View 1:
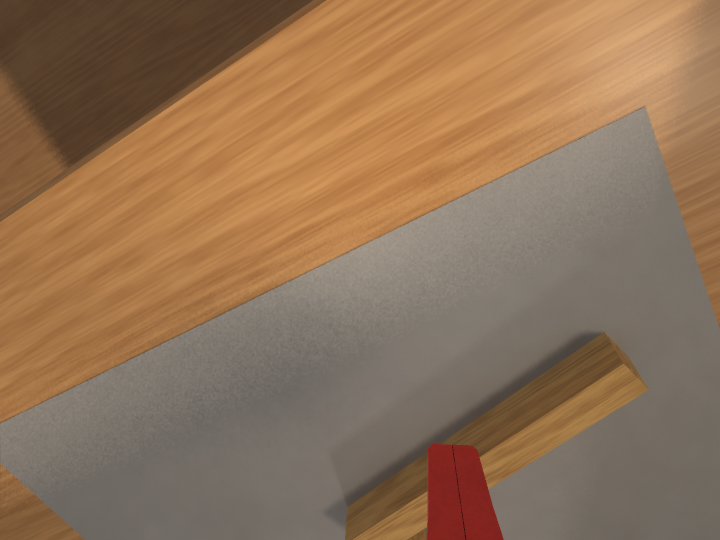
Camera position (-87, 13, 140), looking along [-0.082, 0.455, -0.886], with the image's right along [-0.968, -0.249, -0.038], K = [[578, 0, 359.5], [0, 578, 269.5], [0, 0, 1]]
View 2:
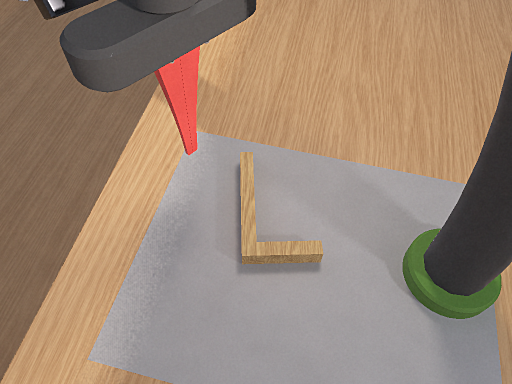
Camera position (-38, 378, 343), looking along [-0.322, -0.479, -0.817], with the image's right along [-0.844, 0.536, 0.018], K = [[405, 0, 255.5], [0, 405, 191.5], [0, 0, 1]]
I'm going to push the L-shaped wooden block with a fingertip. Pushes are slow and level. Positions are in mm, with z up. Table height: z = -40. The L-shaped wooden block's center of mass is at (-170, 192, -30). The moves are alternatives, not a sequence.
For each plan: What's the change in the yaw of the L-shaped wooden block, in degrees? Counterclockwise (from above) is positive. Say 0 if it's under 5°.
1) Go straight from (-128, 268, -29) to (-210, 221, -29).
32
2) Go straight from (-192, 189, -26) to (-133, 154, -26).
23
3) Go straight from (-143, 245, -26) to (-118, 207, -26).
-10
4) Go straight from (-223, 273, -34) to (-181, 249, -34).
-11
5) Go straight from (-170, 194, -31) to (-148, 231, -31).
0
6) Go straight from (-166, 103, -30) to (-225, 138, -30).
-24
